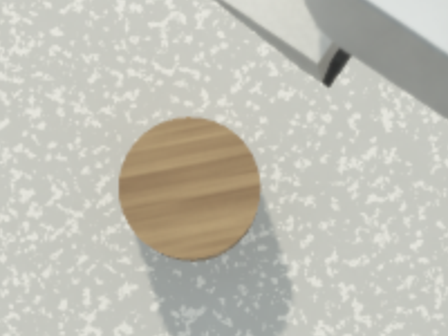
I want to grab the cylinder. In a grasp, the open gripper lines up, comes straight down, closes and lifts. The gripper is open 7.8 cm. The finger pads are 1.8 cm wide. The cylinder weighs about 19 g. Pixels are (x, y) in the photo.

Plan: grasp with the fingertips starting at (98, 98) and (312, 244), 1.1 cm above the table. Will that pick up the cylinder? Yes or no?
Yes
